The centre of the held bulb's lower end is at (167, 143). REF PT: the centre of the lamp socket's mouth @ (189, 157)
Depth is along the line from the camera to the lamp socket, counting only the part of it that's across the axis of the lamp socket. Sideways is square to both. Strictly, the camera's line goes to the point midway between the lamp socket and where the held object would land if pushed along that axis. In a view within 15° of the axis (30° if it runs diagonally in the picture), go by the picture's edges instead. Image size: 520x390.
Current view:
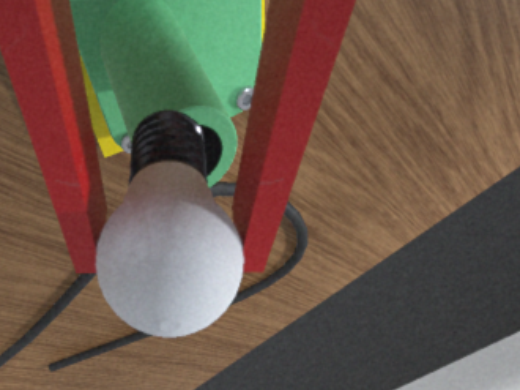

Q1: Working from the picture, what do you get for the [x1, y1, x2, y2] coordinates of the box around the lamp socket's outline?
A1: [156, 124, 222, 186]
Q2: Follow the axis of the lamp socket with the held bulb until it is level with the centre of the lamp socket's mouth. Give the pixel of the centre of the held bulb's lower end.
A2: (159, 123)
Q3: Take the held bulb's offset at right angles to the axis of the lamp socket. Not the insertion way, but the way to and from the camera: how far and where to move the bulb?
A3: 10.6 mm farther from the camera
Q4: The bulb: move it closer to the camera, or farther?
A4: Farther
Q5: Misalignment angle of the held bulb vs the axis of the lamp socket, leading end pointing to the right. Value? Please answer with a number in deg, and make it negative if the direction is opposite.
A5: +14
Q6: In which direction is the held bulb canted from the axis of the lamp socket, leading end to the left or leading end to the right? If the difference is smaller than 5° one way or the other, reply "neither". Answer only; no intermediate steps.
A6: right
